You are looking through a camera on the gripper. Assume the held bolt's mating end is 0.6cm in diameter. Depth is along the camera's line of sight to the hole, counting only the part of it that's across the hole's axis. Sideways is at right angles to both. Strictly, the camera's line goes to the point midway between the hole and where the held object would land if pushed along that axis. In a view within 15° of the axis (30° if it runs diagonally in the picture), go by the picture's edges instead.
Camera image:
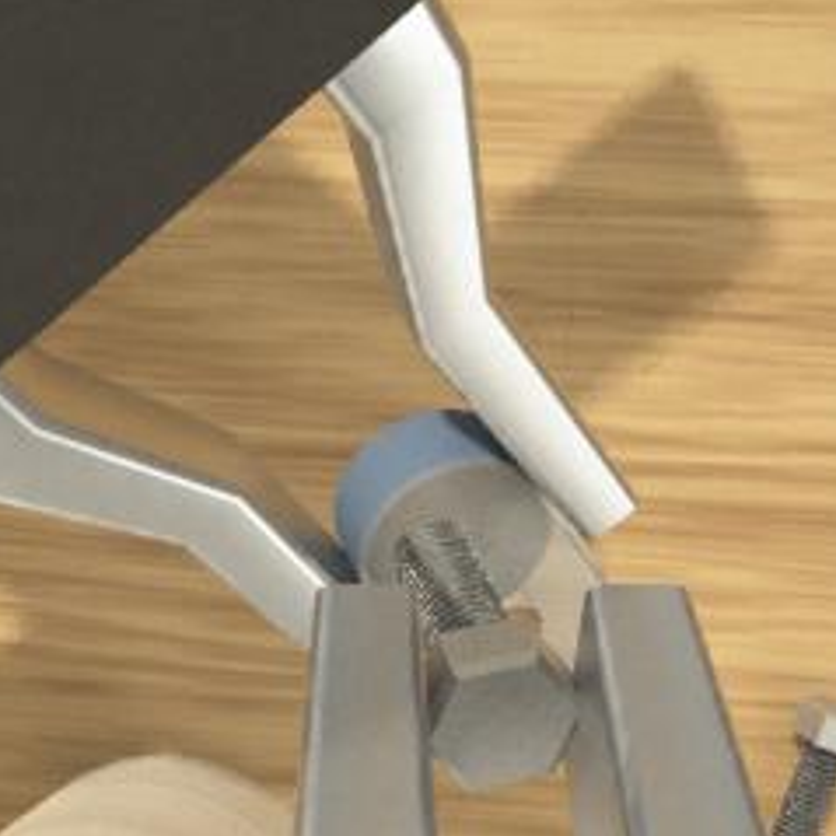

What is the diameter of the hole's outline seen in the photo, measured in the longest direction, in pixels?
70 px
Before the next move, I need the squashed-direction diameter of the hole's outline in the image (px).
50 px
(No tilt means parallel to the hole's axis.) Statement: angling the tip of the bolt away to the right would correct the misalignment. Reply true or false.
false
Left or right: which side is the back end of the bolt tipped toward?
Left
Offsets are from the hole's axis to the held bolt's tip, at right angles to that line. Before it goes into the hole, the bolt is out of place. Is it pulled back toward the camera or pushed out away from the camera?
Pulled back
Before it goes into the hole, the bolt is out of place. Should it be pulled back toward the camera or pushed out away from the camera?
Pushed out
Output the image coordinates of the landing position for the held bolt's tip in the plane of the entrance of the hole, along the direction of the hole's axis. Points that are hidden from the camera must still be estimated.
(349, 401)
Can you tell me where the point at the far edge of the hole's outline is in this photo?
(521, 656)
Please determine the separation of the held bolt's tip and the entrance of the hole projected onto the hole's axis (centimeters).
2.1 cm
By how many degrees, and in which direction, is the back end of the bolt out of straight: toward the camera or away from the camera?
11°, toward the camera
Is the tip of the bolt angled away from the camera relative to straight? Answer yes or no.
yes
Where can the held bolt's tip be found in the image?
(432, 552)
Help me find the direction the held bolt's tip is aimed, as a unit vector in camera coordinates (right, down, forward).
[-0.10, -0.45, 0.89]
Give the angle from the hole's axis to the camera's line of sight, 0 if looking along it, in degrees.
44°
